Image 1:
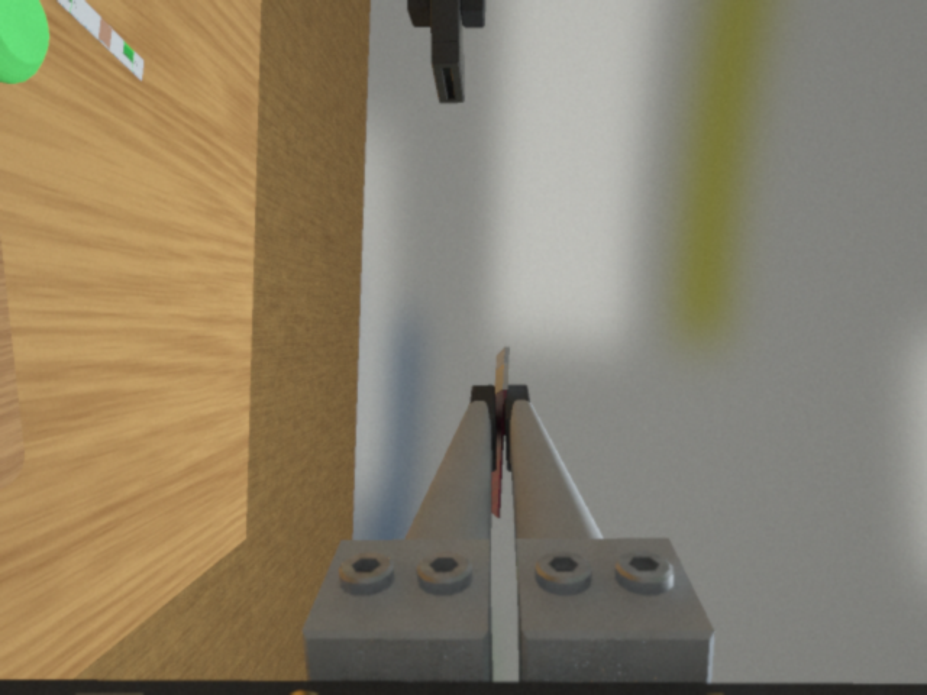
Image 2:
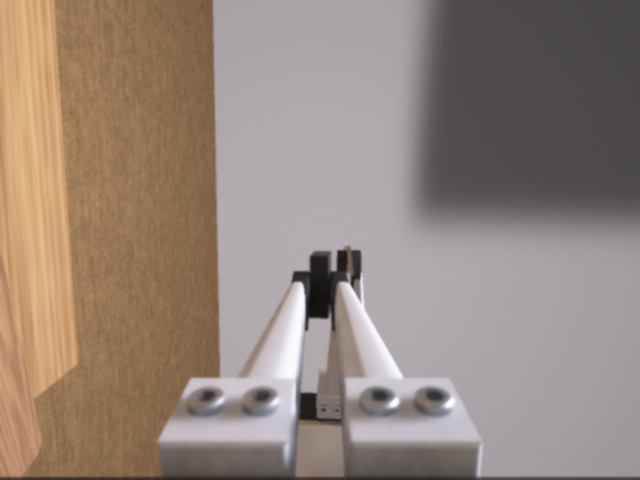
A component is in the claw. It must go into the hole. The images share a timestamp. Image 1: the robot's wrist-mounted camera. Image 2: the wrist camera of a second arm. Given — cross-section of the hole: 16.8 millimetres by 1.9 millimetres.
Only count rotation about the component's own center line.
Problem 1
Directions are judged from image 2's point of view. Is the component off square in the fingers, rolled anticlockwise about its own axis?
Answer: yes

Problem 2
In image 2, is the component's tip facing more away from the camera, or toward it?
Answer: toward

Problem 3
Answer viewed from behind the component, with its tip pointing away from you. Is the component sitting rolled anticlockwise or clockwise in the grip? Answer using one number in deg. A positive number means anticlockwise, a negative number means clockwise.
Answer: -7.5
